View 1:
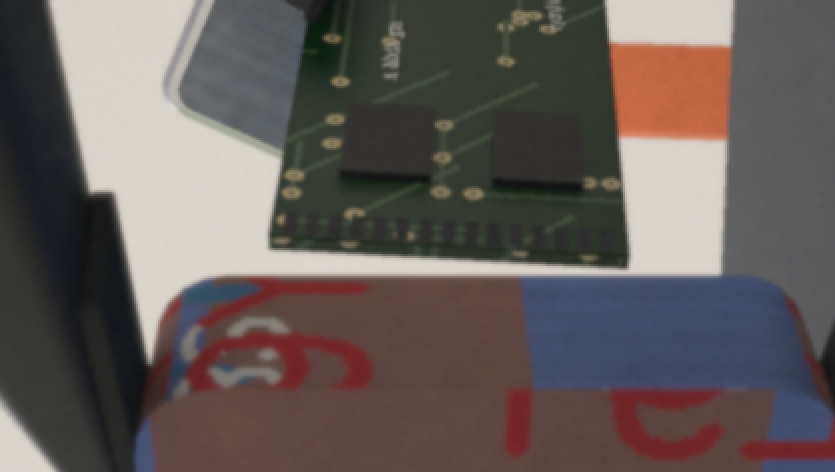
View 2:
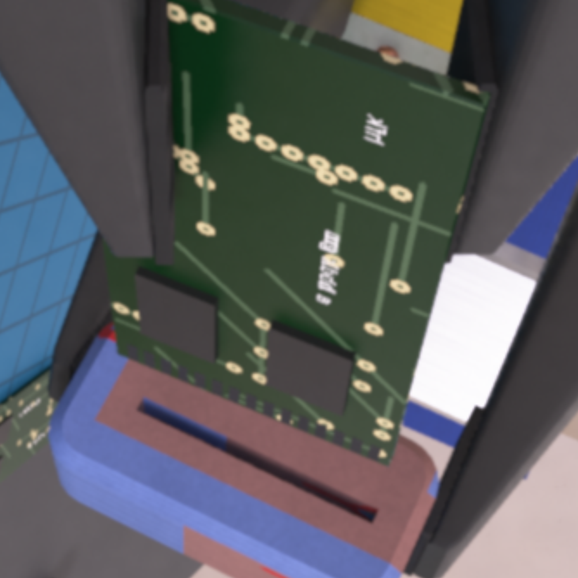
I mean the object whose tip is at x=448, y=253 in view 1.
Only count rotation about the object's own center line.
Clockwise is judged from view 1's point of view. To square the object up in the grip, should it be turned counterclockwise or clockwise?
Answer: Clockwise
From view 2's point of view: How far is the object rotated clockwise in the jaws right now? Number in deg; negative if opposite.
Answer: 25
